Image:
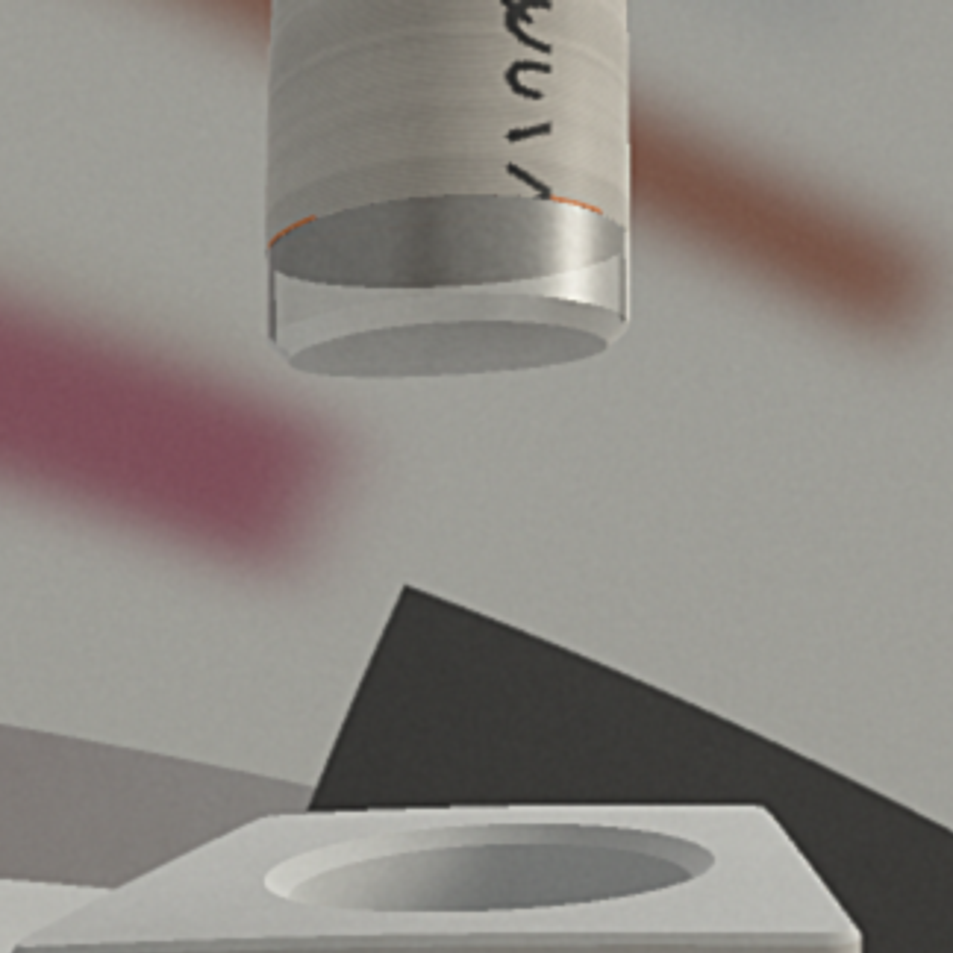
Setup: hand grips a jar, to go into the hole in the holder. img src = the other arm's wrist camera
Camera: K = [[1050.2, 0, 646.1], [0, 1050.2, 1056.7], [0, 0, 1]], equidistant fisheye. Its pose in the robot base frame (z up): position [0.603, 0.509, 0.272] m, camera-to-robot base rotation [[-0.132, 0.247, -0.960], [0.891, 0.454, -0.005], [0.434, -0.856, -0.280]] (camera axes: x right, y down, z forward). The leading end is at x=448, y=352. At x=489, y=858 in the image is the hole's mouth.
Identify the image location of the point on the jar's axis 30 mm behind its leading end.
x=447, y=82

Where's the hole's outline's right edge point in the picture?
x=688, y=851

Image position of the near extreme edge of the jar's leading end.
x=446, y=321

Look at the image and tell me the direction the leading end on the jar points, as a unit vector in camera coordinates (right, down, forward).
[0.01, 0.88, 0.48]

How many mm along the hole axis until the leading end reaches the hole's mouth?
50 mm

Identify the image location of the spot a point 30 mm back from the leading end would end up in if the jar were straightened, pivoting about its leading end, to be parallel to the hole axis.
x=456, y=96

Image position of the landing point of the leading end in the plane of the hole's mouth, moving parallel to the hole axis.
x=456, y=849

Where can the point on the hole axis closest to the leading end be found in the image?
x=482, y=334

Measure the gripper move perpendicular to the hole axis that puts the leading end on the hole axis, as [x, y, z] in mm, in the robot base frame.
[4.5, 4.4, 1.4]

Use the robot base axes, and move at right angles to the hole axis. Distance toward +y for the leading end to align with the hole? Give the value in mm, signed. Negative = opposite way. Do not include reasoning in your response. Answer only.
4

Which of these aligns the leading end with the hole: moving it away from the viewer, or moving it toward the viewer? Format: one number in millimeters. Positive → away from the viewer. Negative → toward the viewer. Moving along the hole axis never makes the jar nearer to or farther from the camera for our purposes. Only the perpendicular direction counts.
-6

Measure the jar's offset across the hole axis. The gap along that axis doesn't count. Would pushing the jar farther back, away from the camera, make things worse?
Yes

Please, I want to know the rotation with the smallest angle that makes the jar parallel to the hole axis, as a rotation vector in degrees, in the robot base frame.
[0, -6, -3]

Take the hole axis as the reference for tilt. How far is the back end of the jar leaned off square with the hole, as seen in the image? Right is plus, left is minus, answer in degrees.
-2°

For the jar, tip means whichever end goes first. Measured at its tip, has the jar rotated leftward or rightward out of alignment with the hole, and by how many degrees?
Rightward, 2°

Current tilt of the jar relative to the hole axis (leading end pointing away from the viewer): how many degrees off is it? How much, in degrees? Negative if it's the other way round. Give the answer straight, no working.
7

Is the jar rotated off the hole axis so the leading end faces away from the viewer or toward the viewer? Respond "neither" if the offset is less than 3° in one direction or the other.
Away

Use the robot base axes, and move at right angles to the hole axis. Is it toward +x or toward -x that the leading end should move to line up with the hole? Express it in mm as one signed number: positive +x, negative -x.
4
